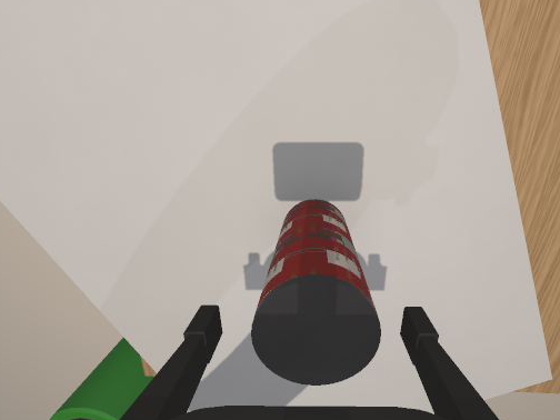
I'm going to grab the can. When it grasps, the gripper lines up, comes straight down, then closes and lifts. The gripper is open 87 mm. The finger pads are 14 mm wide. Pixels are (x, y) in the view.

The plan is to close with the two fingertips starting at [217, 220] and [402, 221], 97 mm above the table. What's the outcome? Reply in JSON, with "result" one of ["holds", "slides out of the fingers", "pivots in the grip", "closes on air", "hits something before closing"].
{"result": "closes on air"}
